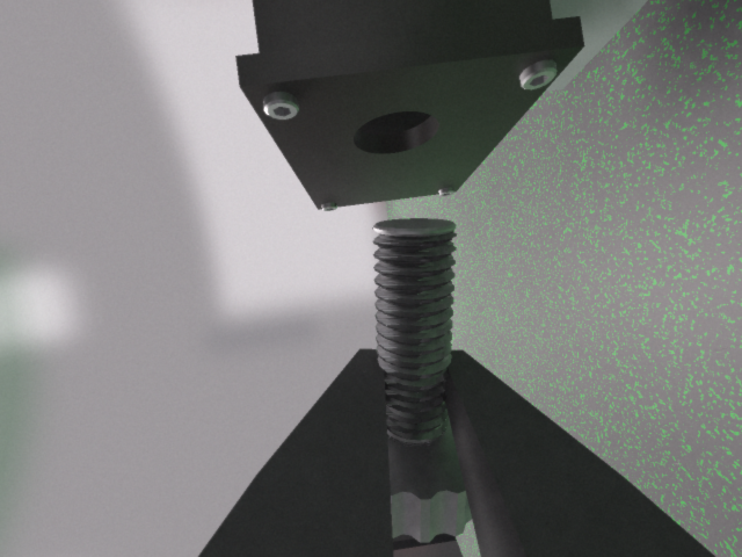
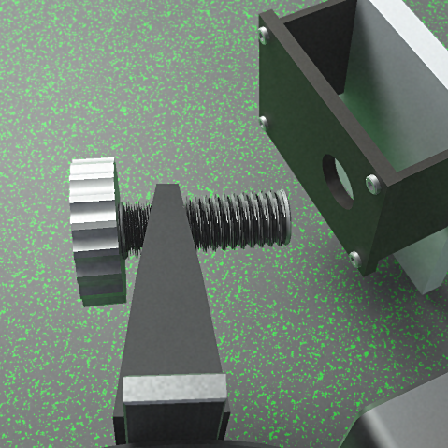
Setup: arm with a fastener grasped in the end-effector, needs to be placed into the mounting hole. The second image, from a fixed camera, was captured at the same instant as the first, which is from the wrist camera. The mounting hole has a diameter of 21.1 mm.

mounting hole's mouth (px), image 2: (337,181)
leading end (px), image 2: (285,217)
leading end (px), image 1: (414,222)
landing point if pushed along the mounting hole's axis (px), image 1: (400,126)
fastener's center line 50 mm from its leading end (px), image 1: (413,403)
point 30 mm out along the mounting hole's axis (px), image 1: (412,255)
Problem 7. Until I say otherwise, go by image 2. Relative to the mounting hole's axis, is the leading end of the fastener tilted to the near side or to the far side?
near side
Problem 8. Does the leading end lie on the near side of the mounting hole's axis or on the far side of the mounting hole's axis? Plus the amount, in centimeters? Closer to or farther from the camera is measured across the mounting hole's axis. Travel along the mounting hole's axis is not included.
near side, 0.1 cm
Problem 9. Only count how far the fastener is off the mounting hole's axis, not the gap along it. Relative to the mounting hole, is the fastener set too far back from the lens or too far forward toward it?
Too far forward toward the lens, 1 mm.
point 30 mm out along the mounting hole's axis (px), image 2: (262,215)
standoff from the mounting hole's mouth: 2.3 cm
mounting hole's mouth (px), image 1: (395,135)
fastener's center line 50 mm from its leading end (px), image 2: (137,229)
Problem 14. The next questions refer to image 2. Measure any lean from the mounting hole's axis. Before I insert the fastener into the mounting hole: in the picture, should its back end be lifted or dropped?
Dropped
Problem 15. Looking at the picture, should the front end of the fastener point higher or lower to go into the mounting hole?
higher
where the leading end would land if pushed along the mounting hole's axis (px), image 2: (342,191)
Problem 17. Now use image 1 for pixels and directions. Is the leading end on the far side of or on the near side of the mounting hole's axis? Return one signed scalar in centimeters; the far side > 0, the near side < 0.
-0.4
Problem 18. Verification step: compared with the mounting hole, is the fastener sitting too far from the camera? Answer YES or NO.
NO
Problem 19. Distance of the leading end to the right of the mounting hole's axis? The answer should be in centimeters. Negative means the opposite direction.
0.1
